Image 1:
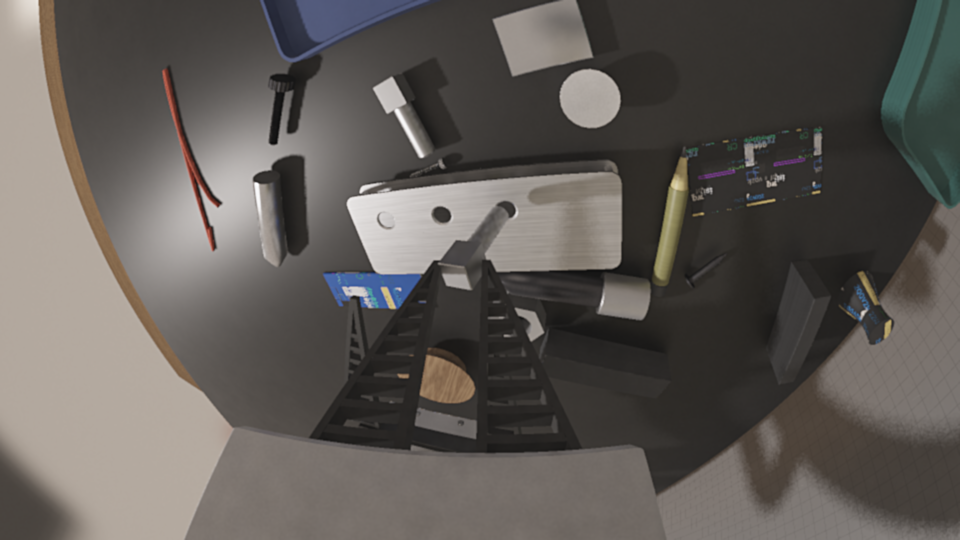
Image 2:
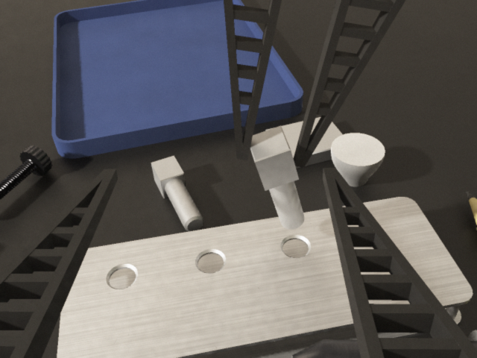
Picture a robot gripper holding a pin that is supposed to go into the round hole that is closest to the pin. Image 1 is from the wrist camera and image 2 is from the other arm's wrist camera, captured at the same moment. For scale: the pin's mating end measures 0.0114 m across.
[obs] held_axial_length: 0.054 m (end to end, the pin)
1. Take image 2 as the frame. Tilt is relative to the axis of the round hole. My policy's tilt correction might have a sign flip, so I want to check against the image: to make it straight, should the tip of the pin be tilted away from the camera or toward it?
The tip should be tilted toward the camera.

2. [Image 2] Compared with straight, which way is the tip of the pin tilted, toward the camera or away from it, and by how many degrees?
Away from the camera, 9°

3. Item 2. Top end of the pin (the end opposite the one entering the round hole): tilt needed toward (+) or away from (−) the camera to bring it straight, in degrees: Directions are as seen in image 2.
-9°

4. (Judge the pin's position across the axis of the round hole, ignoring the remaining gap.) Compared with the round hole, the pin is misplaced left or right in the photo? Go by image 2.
Left

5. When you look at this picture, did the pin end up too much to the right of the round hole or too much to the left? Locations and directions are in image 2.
left

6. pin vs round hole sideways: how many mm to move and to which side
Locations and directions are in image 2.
2.0 mm, right

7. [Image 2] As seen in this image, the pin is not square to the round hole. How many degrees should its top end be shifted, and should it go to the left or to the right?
12 degrees, to the right

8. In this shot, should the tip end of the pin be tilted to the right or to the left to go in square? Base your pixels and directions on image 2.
It should be tilted to the left.

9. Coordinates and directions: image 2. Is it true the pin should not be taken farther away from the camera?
Yes

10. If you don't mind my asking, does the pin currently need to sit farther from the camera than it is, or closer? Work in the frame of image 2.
closer

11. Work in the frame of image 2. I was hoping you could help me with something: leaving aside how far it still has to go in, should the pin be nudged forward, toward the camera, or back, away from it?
forward
